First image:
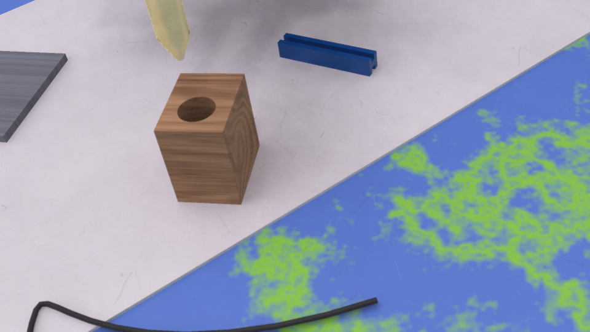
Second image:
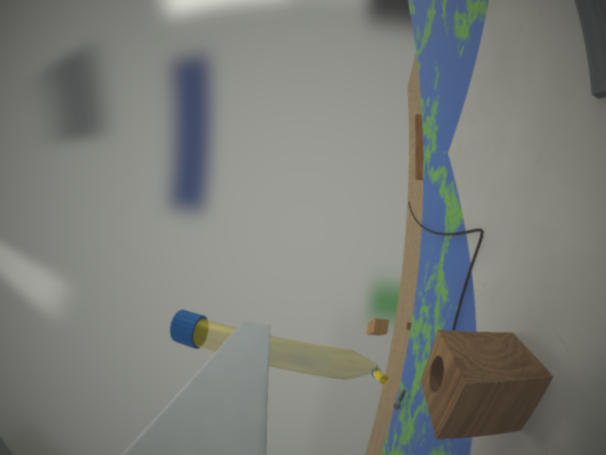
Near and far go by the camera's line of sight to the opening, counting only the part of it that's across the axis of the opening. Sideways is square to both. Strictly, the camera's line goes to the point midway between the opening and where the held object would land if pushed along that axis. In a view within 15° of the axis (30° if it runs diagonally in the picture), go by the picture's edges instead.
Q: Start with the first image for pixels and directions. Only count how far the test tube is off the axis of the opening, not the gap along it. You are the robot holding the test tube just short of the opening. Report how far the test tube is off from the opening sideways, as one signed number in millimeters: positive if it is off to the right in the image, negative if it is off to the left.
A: -0.6 mm
